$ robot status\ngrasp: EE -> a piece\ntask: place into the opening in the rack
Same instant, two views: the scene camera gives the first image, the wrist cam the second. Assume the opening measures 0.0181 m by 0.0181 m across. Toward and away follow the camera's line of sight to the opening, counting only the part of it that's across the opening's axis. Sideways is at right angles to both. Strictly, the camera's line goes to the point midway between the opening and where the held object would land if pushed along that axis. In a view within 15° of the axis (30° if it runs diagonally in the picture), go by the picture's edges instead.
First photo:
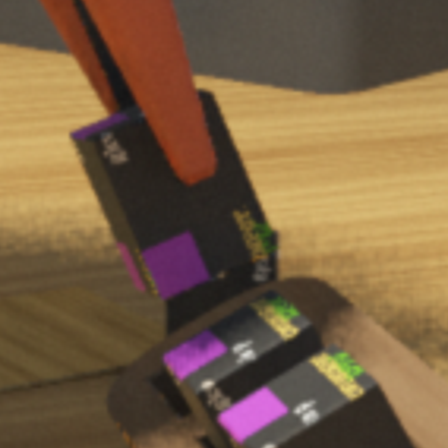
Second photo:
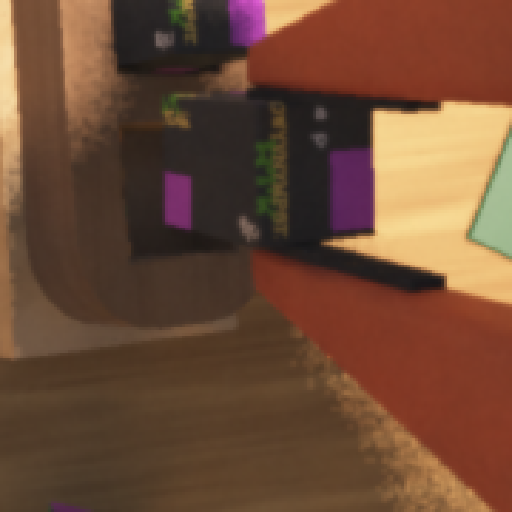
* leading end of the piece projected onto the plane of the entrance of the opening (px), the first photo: (257, 354)
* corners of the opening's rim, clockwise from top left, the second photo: (121, 126), (225, 123), (236, 250), (132, 260)
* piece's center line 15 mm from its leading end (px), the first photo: (161, 163)
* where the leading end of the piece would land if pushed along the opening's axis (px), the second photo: (156, 161)
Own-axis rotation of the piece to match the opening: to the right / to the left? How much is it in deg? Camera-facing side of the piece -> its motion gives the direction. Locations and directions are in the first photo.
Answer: left, 2°
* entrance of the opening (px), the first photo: (224, 361)
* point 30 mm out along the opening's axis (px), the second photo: (329, 177)
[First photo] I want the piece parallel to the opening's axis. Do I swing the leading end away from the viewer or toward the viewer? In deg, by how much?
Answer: away, 10°
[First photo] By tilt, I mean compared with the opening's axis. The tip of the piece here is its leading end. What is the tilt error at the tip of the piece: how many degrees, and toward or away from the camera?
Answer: 10° toward the camera
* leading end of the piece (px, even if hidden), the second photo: (217, 154)
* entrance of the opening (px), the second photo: (180, 189)
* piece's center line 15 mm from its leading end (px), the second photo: (283, 165)
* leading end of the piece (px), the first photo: (208, 270)
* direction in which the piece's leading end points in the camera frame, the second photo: [-0.41, 0.00, 0.91]
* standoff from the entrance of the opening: 13.5 mm
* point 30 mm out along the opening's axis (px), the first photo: (112, 171)
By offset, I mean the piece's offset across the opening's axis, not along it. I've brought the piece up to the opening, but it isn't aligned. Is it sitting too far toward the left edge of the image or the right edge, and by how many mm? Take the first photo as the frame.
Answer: The right edge, 4.1 mm
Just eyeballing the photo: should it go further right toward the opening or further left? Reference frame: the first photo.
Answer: It should go further left.
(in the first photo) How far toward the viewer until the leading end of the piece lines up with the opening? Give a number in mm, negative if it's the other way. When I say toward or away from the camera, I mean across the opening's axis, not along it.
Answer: -3.7
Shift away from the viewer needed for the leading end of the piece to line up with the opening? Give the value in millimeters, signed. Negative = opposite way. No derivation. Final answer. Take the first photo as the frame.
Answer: 3.7
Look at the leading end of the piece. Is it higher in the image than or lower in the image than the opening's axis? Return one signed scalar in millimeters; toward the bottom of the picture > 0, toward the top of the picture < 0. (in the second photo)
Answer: -4.2
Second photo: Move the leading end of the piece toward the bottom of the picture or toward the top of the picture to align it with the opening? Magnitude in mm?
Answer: down, 4.2 mm
